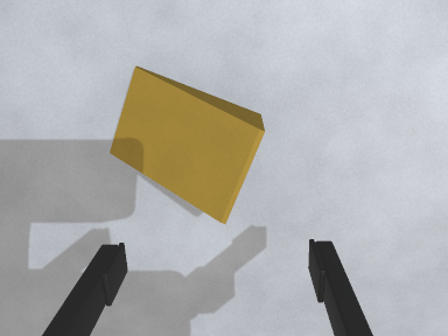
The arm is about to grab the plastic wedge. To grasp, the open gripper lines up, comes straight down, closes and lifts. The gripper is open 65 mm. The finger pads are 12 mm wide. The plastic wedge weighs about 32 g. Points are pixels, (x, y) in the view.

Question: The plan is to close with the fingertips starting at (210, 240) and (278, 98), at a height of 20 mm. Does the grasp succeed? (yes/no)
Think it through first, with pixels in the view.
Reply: Way in: clear.
The fingers overlap it by 9 mm from their tips.
Width at the pads: 39 mm
Once gripped, the pads press on it head-on.
Weight: about 32 g
Center of mass: (198, 145), 19 mm horizontally from the middle of where it's gripped
The pads can hold that.
Answer: yes
